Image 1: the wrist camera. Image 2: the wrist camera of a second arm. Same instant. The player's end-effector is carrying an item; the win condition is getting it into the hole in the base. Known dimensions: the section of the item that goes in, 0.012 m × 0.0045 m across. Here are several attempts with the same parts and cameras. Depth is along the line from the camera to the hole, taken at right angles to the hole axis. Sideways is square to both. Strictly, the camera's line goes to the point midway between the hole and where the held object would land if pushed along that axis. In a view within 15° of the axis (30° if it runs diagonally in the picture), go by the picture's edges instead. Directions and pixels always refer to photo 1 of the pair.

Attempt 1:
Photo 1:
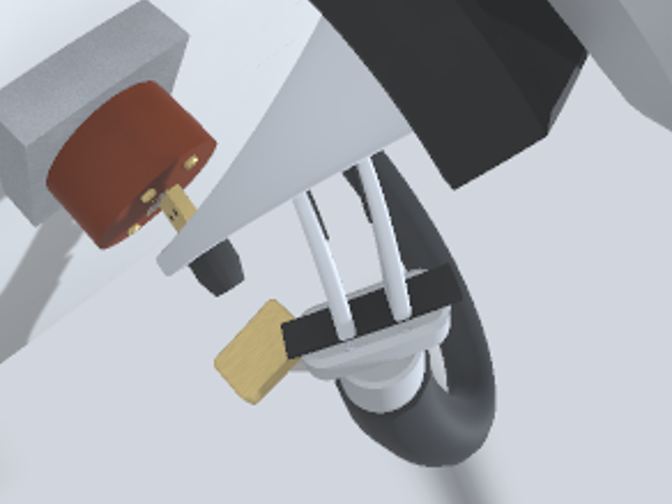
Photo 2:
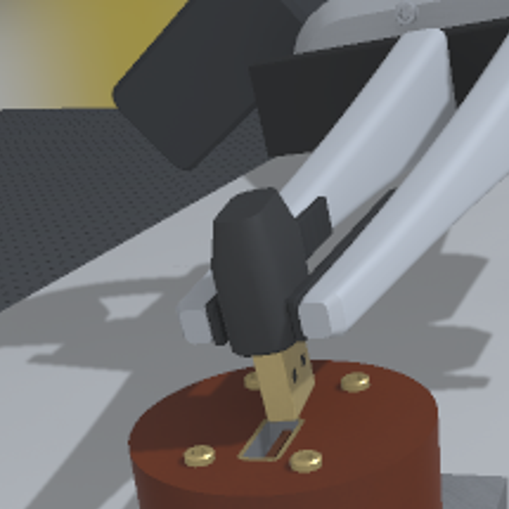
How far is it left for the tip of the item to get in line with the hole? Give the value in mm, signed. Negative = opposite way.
4
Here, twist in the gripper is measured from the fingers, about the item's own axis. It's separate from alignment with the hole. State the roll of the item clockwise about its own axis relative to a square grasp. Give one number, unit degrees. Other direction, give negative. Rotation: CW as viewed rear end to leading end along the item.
-9
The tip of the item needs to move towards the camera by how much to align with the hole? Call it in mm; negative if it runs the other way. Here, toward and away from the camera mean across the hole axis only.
-8
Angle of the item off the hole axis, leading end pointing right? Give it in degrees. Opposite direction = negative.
6

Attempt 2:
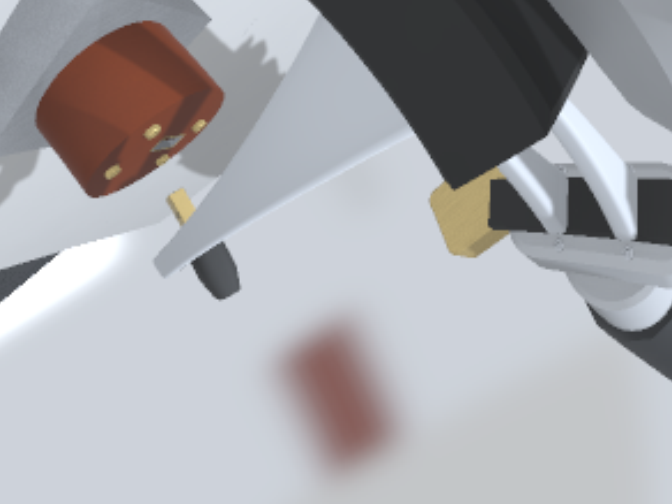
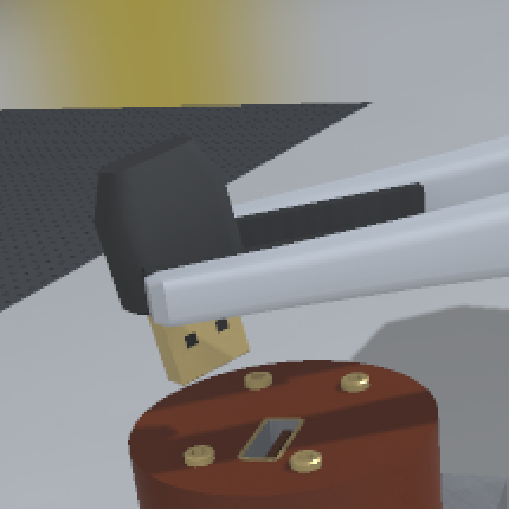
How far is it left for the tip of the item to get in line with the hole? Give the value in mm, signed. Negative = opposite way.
-7
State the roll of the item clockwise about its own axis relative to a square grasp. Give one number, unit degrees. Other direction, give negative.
-22
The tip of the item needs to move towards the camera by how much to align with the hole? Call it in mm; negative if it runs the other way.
4
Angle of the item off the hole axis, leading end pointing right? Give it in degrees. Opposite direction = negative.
6

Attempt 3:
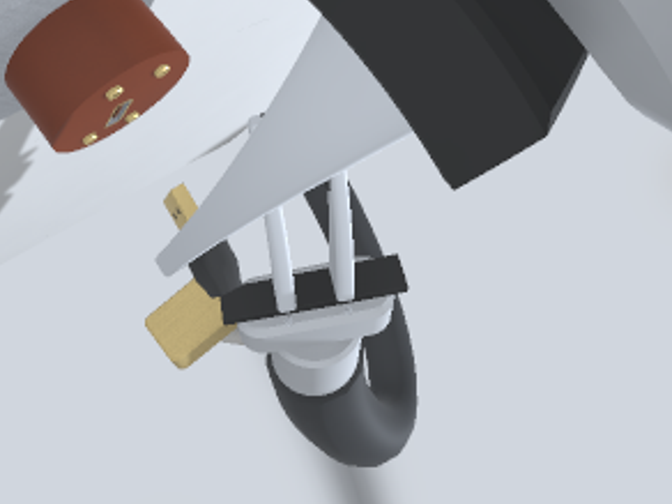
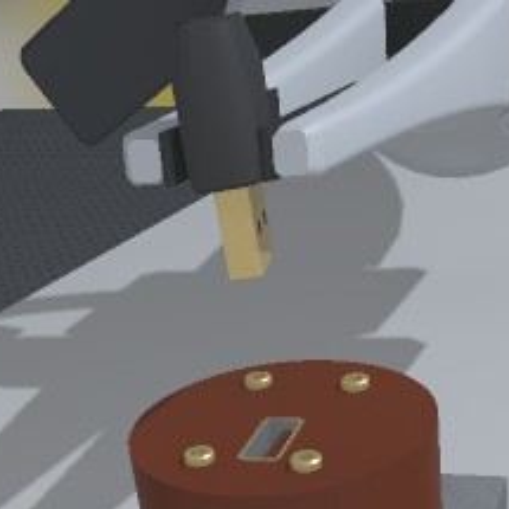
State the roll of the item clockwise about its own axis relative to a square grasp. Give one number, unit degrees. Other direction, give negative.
-11
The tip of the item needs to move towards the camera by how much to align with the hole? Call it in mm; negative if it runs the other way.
2
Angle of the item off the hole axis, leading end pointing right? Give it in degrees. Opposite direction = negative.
3

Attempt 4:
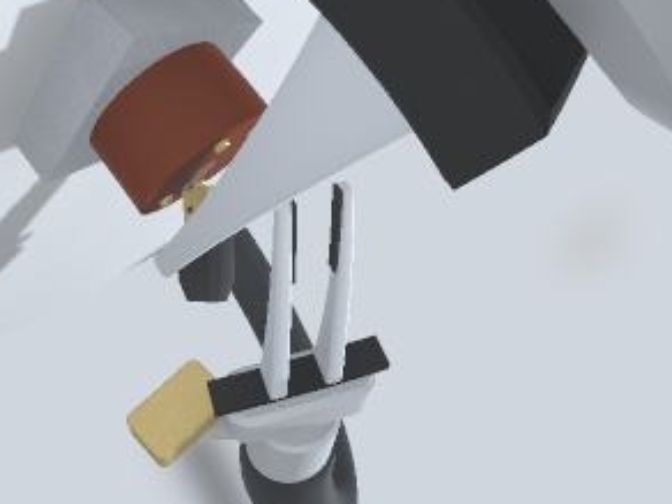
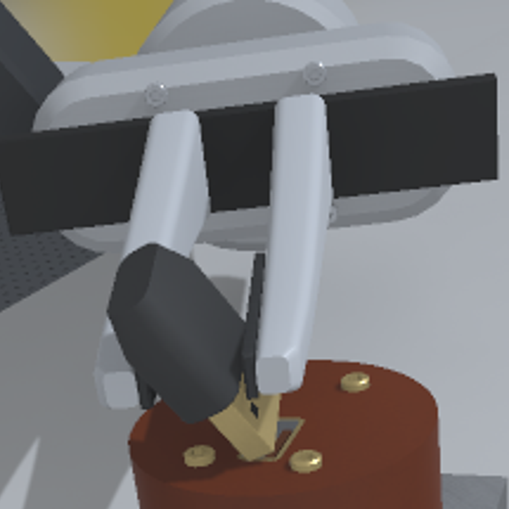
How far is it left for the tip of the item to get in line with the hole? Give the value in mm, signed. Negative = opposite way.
-2
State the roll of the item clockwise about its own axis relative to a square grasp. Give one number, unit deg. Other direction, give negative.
6
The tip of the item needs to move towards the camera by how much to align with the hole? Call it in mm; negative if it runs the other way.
1
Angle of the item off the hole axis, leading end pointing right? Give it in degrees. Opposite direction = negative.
31
